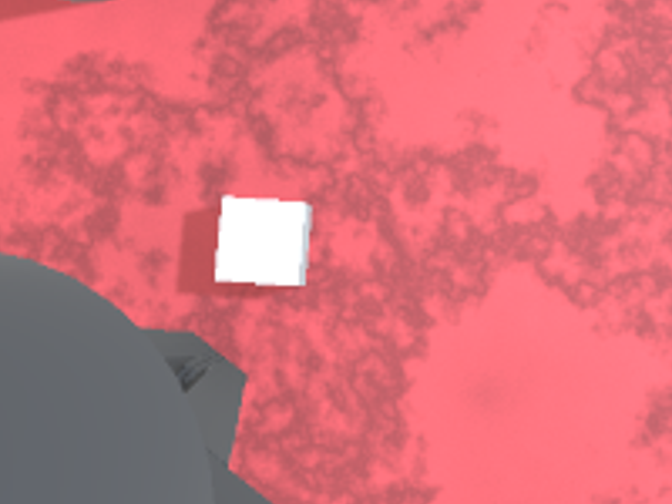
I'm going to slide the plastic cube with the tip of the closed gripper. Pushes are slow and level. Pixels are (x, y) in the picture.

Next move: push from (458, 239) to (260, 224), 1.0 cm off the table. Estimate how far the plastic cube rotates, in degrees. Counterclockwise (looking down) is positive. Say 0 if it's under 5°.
57
